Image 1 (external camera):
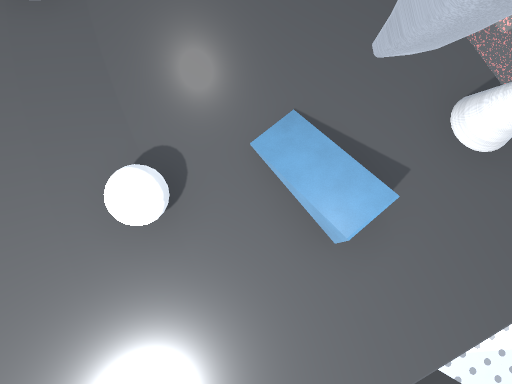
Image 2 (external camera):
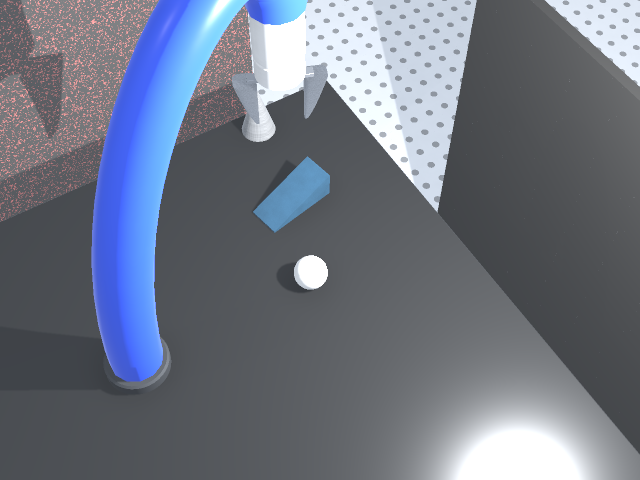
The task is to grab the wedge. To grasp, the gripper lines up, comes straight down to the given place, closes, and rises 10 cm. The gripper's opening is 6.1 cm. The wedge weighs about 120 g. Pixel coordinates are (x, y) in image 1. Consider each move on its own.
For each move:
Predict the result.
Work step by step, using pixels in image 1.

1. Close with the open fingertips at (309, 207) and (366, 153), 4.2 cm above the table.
Way in: clear.
Between the pads: nothing. They close 0.9 cm short of it.
Answer: The fingers miss it, and close on air.

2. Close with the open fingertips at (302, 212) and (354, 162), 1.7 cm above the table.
Way in: clear.
The fingers overlap it by 1.5 cm from their tips.
Width at the pads: 5.1 cm
Once gripped, the pads press on it head-on.
Weight: about 120 g
Center of mass: (329, 185), 0.1 cm horizontally from the middle of where it's gripped
The pads can hold that.
Answer: It's held firmly, and lifts cleanly.
